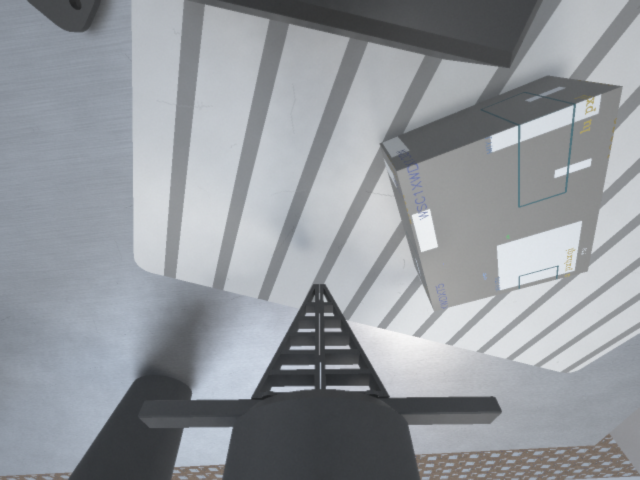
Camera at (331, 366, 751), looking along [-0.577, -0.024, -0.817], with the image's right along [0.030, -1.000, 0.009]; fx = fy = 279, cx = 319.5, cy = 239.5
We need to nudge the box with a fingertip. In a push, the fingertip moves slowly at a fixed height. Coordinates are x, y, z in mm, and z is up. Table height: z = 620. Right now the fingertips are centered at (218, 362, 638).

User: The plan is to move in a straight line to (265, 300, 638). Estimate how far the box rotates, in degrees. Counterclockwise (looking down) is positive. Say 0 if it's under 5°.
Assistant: 0
